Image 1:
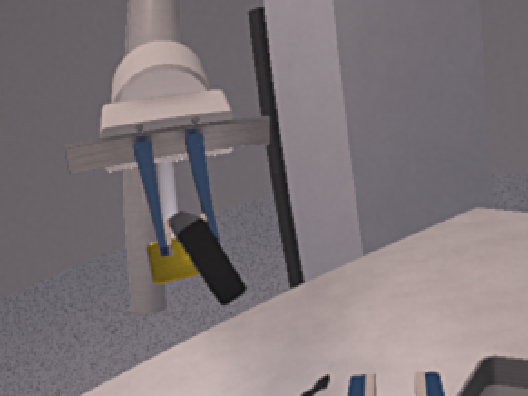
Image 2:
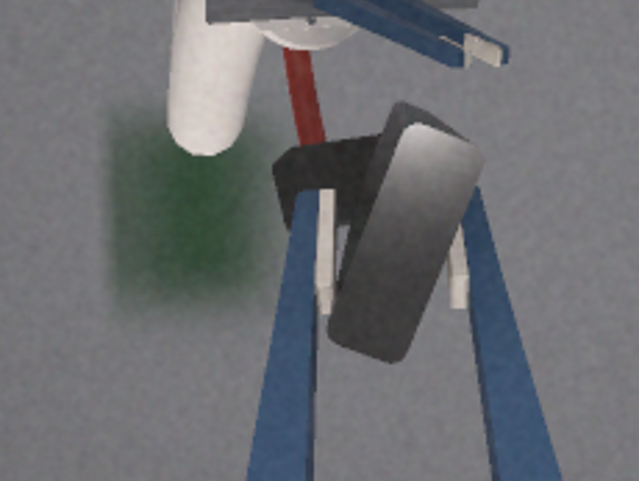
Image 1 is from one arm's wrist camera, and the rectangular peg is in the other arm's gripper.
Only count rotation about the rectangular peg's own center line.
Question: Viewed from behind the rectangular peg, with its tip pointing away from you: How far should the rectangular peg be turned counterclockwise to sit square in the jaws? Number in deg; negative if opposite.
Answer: 23.9
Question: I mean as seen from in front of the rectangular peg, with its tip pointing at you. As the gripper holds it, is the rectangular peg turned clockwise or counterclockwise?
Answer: counterclockwise
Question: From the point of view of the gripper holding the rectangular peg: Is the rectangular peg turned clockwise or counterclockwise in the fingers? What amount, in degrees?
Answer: 23.9° clockwise
